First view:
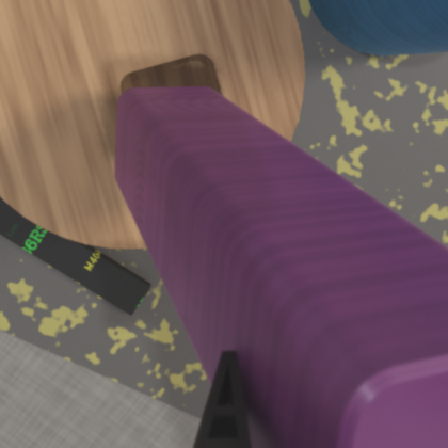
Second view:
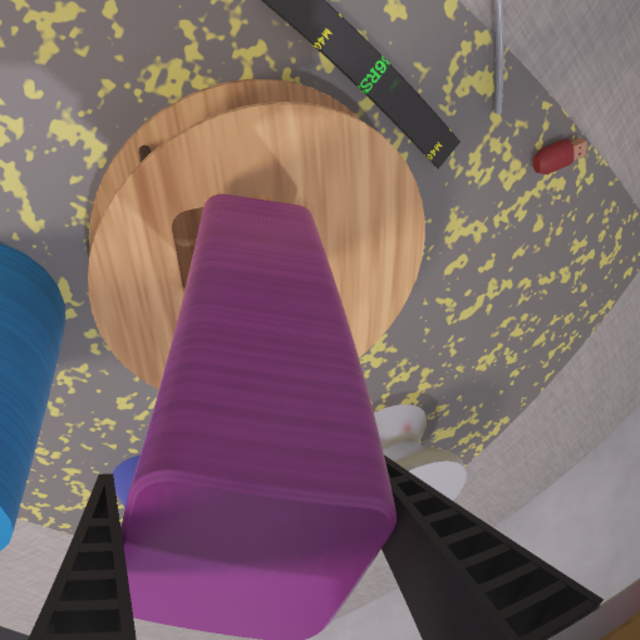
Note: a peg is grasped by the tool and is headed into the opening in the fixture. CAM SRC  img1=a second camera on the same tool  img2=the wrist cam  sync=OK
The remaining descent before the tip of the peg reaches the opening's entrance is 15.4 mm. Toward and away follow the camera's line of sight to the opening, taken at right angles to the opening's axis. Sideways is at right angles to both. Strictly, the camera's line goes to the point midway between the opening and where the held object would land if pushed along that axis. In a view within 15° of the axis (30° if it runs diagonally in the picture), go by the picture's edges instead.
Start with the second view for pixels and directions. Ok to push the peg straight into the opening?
No. Tilt the peg's tail end 8.4 degrees to the right and 14.1 degrees away from the viewer, pivoting on its tip. Turn it 17.0 degrees anticlockwise, as seen from its tail end. Shift the peg 0.0080 m to the left and 0.0047 m away from the viewer. Then slide it straight in.
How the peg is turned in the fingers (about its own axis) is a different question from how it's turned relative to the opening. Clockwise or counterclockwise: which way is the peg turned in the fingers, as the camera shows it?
clockwise
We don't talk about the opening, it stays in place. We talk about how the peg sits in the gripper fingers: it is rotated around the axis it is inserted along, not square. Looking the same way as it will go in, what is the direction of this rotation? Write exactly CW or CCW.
CW
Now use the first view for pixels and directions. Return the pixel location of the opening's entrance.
[176, 110]
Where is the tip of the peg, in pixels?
[166, 136]
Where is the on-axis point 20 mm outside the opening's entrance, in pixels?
[179, 118]
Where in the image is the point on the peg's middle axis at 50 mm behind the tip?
[214, 193]
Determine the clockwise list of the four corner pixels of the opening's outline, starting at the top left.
[115, 76], [210, 50], [235, 143], [142, 169]
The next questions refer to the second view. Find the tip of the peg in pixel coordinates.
[252, 251]
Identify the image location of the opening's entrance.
[227, 248]
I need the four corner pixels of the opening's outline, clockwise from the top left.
[168, 214], [273, 191], [280, 278], [184, 299]
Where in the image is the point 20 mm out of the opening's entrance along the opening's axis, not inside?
[238, 276]
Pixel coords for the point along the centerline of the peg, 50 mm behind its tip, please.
[253, 317]
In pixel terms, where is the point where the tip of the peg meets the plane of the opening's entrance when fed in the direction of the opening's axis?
[242, 230]
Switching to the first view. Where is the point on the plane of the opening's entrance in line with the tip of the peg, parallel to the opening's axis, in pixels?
[164, 128]
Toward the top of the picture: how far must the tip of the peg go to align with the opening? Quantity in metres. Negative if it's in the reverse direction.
0.0079
